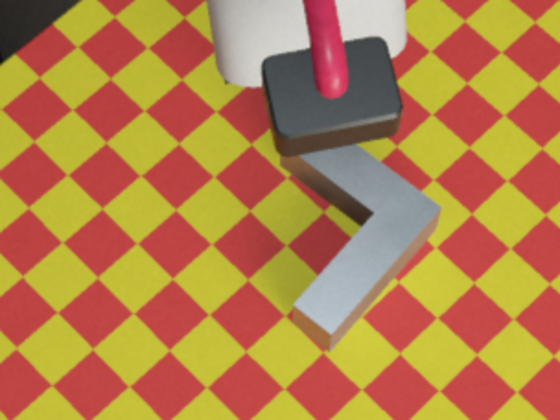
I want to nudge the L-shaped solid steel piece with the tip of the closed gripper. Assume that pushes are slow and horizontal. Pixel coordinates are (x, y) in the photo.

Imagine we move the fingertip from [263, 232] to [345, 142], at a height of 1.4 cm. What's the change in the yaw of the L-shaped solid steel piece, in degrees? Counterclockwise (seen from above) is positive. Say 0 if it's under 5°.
-37
